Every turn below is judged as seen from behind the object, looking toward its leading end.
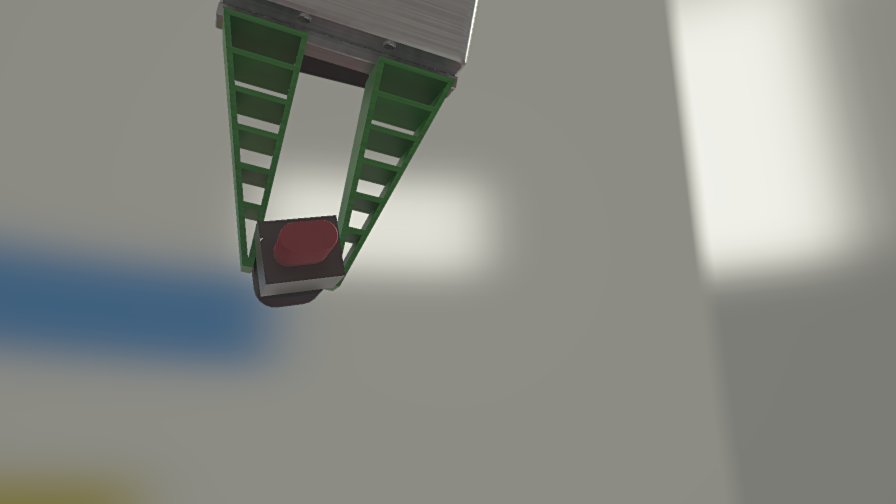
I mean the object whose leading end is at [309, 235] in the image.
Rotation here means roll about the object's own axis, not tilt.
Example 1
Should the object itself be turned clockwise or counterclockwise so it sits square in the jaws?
counterclockwise
